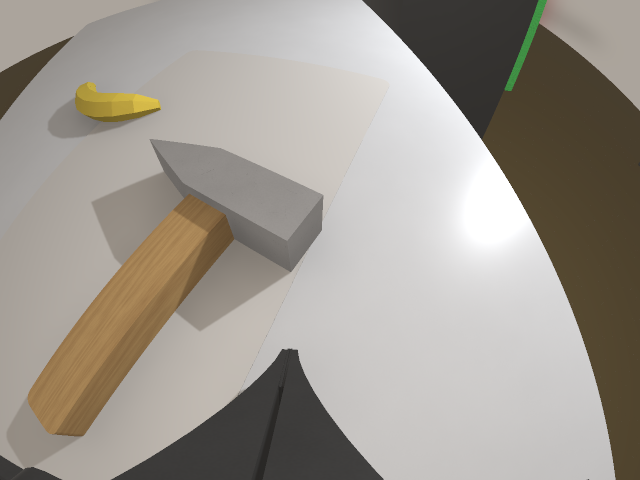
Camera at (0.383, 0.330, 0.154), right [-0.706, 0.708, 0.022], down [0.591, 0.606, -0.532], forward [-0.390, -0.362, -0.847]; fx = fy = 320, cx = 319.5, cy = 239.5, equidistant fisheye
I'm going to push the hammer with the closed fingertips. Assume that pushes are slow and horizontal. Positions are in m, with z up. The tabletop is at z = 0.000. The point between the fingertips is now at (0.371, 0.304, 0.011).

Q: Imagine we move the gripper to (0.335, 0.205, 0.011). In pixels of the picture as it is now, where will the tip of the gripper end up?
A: (223, 193)

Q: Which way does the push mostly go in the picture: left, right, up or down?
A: up

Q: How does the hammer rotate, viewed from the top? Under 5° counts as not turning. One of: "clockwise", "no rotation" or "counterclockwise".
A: no rotation

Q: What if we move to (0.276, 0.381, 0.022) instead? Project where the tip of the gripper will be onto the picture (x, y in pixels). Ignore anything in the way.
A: (534, 314)
